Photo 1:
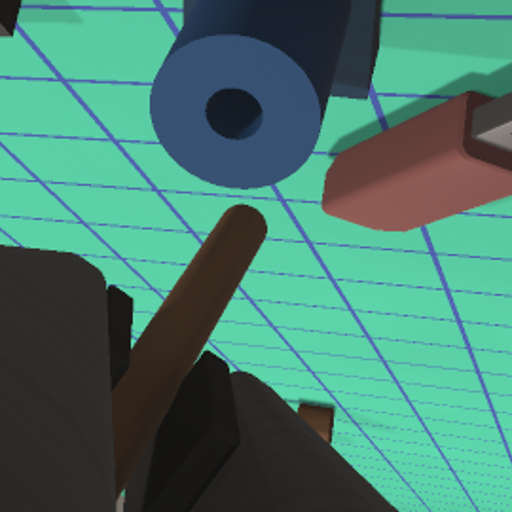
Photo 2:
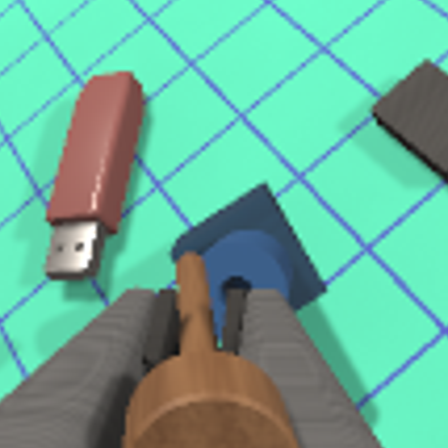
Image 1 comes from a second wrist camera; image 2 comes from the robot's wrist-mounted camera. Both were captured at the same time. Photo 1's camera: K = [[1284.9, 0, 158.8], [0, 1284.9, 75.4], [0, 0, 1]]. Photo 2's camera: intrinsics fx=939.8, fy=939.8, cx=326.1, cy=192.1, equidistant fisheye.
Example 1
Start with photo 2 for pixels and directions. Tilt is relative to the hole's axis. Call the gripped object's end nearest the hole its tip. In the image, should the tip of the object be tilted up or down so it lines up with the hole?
down
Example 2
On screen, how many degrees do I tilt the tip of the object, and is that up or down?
8°, down
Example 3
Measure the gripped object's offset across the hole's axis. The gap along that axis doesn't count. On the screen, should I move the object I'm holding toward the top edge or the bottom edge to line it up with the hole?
bottom
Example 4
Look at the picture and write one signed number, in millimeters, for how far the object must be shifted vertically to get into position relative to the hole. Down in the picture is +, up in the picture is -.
+5 mm
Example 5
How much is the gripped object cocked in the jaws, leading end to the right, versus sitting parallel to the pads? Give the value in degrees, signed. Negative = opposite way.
-9
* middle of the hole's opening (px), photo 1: (233, 114)
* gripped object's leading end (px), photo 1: (243, 227)
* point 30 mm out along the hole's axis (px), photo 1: (162, 294)
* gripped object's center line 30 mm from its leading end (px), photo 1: (152, 374)
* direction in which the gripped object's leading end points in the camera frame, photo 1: [0.28, -0.24, 0.93]
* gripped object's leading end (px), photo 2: (191, 267)
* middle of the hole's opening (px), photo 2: (236, 293)
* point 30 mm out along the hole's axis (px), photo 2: (216, 326)
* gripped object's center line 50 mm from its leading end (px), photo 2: (202, 385)
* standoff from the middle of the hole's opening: 8 mm
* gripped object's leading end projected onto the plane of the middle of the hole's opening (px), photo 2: (197, 262)
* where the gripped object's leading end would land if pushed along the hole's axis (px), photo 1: (256, 185)
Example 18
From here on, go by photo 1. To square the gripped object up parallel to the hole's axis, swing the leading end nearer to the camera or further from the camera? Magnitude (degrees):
nearer, 10°
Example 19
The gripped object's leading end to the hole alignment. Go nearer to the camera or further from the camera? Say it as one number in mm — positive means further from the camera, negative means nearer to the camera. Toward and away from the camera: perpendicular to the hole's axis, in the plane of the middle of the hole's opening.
-7
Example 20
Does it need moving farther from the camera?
No.
